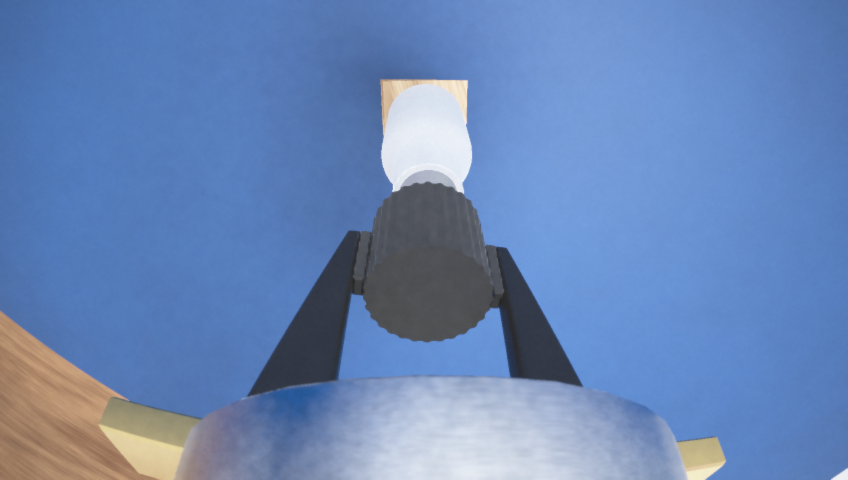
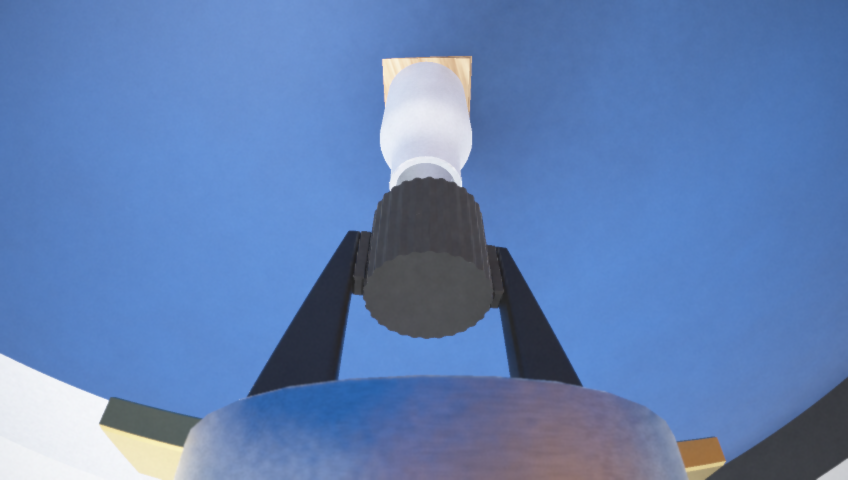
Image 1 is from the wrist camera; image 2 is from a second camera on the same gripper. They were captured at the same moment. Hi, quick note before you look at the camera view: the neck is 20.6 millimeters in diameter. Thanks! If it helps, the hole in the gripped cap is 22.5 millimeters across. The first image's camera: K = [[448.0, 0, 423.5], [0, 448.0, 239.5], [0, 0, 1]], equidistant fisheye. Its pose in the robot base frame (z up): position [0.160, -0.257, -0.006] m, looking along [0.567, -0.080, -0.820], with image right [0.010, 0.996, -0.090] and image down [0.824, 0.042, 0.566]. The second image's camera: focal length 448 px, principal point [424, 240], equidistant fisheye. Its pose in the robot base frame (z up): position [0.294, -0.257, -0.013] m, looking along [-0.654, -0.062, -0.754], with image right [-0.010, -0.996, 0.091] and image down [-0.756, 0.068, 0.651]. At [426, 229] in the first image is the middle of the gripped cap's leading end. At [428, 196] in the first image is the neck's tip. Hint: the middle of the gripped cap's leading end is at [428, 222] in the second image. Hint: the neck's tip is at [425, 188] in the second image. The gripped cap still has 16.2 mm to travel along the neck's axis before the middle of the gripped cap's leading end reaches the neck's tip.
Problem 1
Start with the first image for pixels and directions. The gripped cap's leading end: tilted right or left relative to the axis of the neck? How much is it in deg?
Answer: 0°
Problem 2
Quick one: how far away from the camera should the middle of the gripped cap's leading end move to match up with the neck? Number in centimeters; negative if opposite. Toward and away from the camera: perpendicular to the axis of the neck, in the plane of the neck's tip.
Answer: -0.06
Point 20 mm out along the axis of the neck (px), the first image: [429, 235]
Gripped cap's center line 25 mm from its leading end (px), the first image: [428, 295]
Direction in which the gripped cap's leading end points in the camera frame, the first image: [-0.01, -0.57, 0.82]
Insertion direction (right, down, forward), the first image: [-0.01, -0.57, 0.82]
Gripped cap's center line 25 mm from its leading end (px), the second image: [428, 296]
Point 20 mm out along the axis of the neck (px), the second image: [425, 234]
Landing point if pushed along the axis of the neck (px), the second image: [428, 186]
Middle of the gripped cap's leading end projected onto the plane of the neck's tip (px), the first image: [426, 198]
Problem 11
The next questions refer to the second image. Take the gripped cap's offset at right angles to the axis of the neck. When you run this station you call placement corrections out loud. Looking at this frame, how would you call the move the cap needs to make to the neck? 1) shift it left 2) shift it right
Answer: 1
